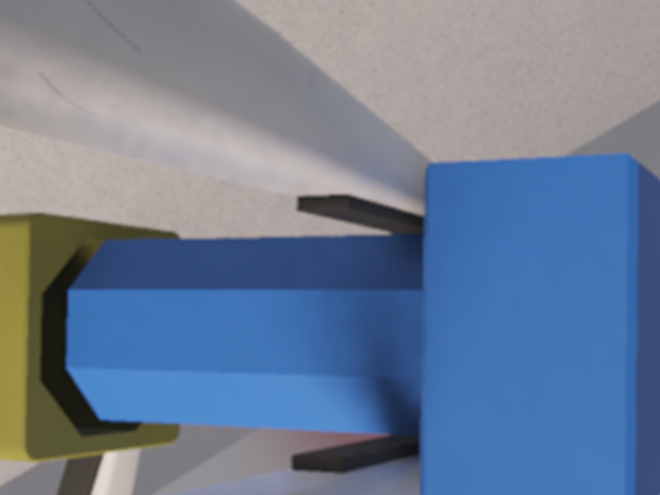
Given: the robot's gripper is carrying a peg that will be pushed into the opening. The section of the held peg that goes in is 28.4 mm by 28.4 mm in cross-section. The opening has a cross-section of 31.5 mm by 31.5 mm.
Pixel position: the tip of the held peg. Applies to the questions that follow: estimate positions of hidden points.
(125, 329)
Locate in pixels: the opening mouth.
(111, 337)
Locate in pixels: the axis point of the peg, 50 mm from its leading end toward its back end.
(409, 334)
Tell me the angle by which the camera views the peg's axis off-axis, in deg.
53 deg
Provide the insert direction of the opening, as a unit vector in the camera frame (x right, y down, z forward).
[-0.90, 0.00, 0.43]
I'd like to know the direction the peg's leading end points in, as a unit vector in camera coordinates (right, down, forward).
[-0.93, 0.00, 0.37]
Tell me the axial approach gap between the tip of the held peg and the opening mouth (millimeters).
2.2 mm
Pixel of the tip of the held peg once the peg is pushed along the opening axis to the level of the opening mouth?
(115, 329)
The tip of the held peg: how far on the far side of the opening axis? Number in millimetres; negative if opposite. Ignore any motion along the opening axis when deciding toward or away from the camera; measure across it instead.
0.8
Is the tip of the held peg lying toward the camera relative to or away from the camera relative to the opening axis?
away
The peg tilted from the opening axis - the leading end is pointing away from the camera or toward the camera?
toward
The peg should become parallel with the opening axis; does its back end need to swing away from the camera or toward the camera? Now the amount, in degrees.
toward, 3 deg
